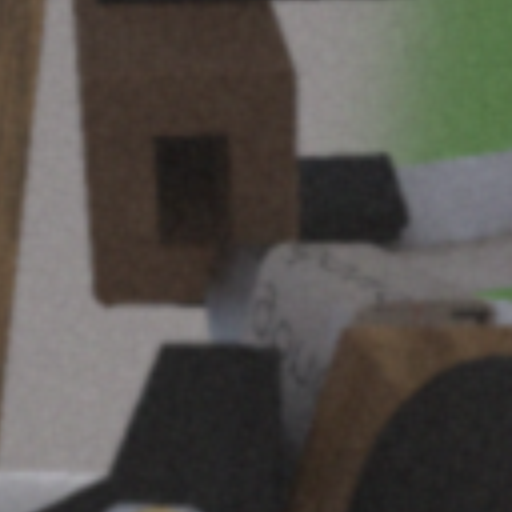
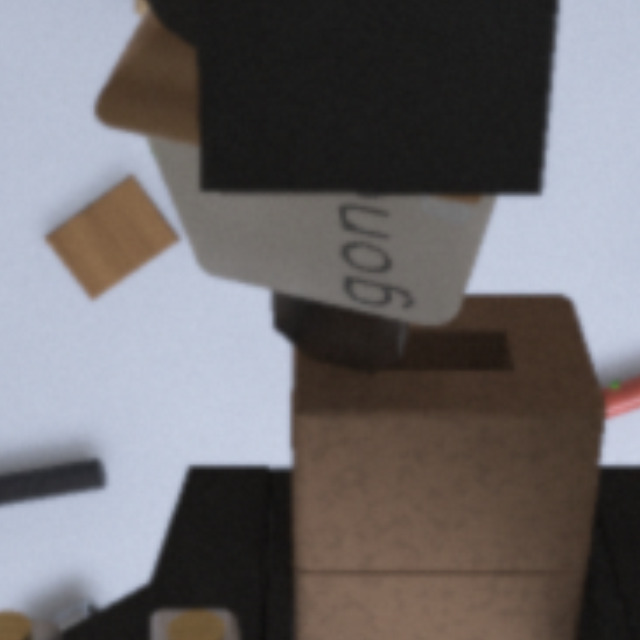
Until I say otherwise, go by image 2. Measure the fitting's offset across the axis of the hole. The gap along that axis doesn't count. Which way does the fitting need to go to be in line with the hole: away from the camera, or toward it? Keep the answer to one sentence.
It needs to go away from the camera.
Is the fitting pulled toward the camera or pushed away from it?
pulled
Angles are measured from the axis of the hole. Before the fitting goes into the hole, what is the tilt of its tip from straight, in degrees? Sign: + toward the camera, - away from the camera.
-23°
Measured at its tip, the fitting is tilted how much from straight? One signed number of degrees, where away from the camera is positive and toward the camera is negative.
+23°
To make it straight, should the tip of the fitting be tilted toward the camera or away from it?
The tip should be tilted 23° toward the camera.
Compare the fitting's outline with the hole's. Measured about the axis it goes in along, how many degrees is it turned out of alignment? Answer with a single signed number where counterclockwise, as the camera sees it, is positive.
-18 degrees
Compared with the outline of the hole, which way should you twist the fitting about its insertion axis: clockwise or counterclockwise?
Twist it counterclockwise.
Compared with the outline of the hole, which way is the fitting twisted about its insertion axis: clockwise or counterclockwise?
It's twisted clockwise.
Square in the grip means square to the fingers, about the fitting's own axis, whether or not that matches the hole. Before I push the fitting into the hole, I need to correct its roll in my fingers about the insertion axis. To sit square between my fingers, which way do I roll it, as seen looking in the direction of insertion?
Counterclockwise
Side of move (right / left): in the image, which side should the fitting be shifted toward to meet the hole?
Right
